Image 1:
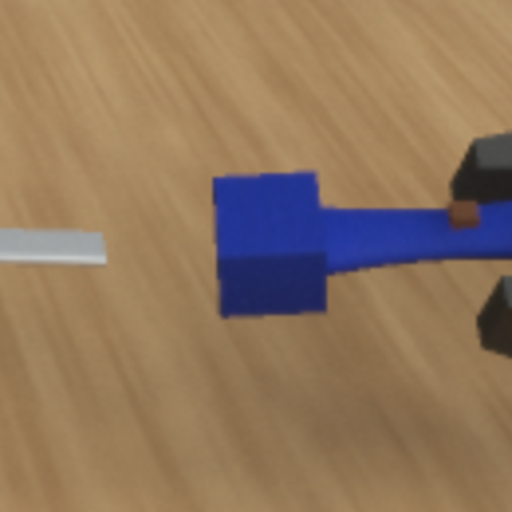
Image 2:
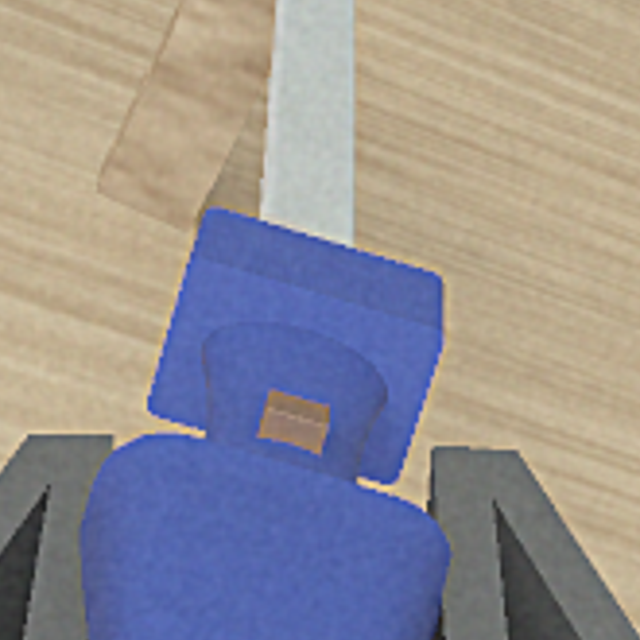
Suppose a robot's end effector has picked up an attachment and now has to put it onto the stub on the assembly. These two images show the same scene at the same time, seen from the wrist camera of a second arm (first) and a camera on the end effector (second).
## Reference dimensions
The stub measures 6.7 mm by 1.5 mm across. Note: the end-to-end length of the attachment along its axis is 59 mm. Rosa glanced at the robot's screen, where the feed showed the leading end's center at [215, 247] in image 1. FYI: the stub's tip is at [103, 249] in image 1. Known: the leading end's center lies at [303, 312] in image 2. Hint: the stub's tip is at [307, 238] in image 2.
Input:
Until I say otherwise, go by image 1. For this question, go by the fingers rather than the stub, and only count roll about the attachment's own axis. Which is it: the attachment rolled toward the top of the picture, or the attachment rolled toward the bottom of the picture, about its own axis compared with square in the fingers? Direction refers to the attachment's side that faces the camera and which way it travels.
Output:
Up
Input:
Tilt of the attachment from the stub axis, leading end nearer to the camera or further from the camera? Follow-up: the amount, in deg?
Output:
Further, 10.1°
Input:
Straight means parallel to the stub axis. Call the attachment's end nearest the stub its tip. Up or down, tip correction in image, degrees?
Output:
Up 5.1°
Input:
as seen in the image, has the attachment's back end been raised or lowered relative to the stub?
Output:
it's been raised.
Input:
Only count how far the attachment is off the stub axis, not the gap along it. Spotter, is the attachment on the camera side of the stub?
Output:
Yes
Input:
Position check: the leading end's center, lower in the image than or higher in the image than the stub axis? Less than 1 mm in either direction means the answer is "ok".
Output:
ok
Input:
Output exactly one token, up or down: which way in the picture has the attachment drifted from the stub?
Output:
up
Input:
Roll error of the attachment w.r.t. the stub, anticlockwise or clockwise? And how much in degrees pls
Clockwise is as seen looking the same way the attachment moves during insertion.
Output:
Anticlockwise, 9.3°
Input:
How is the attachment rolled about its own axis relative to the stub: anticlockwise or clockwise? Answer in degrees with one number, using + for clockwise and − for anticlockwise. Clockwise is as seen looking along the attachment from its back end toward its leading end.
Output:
-9.3
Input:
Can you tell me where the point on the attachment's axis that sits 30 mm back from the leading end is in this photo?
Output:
[477, 232]
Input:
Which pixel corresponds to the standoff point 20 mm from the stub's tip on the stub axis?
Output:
[273, 255]
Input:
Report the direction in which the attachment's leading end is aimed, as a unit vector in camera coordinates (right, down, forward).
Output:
[-1.00, 0.05, 0.07]
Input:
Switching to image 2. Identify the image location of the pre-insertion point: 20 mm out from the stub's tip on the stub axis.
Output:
[301, 388]
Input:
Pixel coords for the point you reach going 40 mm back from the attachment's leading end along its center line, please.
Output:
[265, 557]
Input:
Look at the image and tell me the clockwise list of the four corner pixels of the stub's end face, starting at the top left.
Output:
[266, 209], [358, 249], [348, 268], [256, 227]
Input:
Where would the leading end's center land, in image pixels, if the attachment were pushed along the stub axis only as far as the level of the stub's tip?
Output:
[307, 220]
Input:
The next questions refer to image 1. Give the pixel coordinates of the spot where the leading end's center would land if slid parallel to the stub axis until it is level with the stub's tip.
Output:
[104, 243]
